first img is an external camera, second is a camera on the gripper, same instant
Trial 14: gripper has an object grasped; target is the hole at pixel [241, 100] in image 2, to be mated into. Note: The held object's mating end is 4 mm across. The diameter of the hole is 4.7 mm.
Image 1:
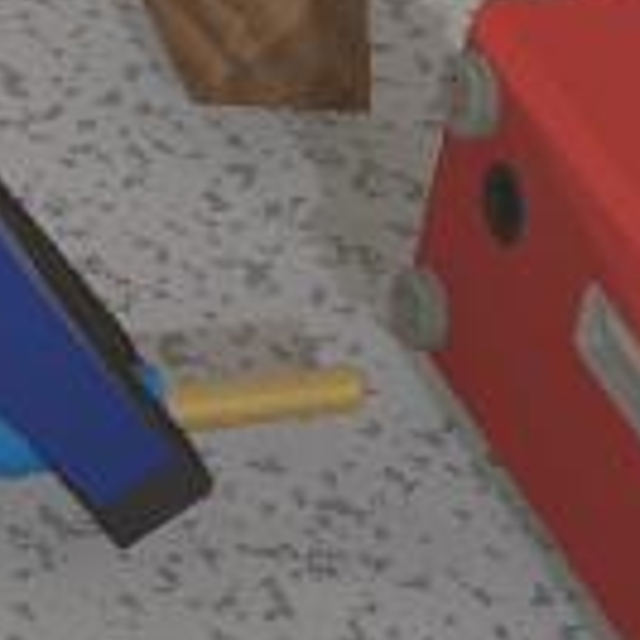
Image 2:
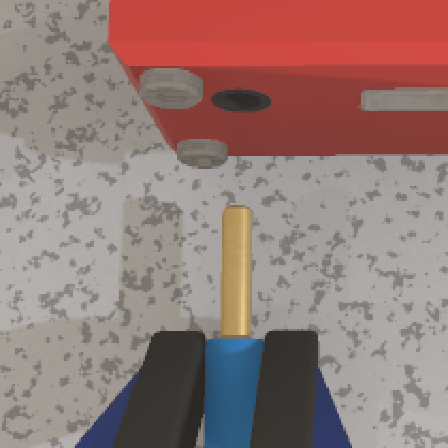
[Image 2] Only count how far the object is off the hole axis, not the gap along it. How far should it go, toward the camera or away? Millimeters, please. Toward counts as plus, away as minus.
+19.6 mm
